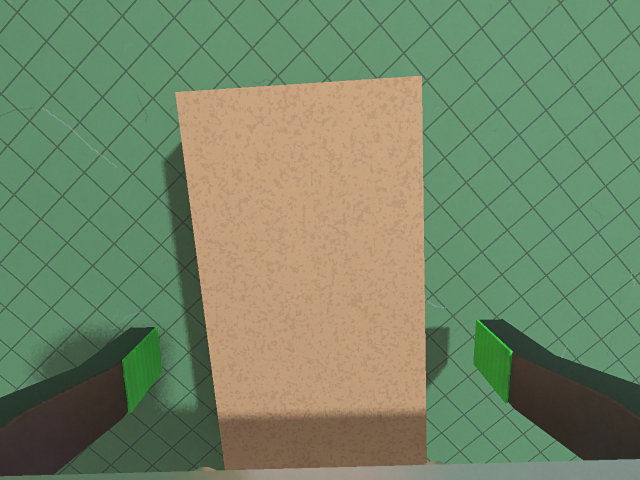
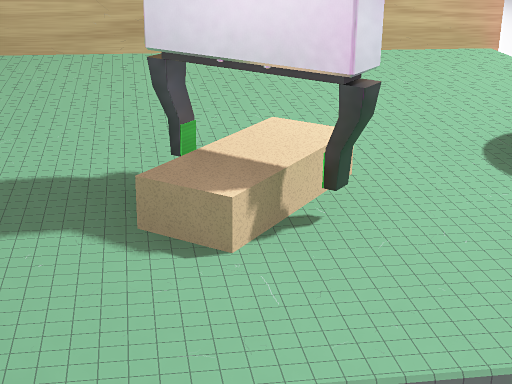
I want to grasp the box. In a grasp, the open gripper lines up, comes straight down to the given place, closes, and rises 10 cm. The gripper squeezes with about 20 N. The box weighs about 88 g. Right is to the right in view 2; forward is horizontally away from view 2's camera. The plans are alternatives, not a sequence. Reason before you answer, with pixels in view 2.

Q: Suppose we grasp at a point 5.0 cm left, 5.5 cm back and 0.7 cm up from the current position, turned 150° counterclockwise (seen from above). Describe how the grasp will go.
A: Open fingertips: [137, 160] and [205, 217]
Their height above the table: 2.8 cm
Way in: clear.
The fingers overlap it by 0.5 cm from their tips.
They meet a corner or a slope.
That's too steep for friction to hold.
Answer: It slips out as the fingers close.

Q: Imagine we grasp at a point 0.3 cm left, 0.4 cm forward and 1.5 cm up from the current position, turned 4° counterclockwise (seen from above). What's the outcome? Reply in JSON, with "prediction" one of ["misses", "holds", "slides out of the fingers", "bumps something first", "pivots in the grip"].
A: Open fingertips: [182, 132] and [327, 157]
Their height above the table: 3.6 cm
Way in: clear.
Between the pads: nothing. They close 0.3 cm short of it.
Answer: {"prediction": "misses"}

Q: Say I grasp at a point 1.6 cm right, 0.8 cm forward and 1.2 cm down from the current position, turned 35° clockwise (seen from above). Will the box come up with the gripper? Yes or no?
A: Open fingertips: [249, 159] and [315, 210]
Their height above the table: 0.9 cm
Way in: a finger hits the box at [260, 126].
Answer: No
